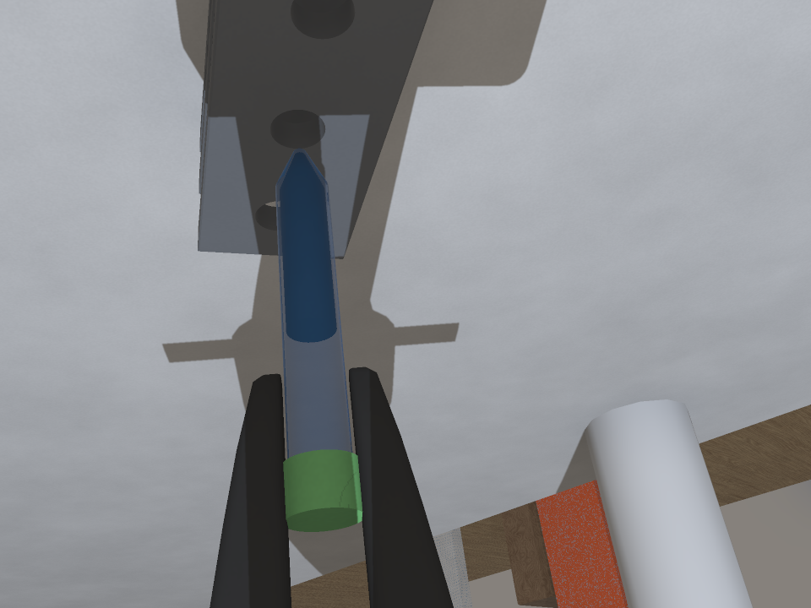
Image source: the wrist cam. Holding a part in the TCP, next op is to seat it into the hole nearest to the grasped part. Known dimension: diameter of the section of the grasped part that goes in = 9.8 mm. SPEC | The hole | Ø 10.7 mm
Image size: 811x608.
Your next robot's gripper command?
It's lined up and straight, so guide it straight in.

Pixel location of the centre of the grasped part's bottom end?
(299, 152)

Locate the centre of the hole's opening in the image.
(297, 129)

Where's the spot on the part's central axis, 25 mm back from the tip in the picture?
(306, 260)

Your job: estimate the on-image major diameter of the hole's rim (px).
55

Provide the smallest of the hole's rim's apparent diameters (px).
39

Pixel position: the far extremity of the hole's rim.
(299, 148)

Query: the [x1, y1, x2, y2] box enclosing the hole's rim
[270, 109, 325, 148]

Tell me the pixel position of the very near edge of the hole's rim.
(296, 109)

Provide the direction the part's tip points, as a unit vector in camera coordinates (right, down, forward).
[-0.12, -0.85, 0.51]

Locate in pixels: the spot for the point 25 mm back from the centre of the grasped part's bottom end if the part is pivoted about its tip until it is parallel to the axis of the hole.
(306, 261)

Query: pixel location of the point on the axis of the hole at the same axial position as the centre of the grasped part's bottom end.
(299, 153)

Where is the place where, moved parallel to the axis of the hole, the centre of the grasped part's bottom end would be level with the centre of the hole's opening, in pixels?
(298, 128)

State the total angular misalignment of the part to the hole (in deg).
0
